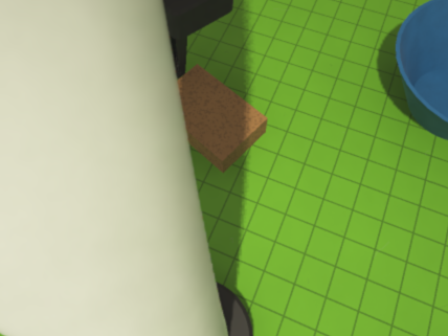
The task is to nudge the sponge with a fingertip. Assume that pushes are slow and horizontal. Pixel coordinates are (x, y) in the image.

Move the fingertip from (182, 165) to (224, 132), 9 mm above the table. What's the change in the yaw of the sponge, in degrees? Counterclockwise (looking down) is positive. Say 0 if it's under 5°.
29
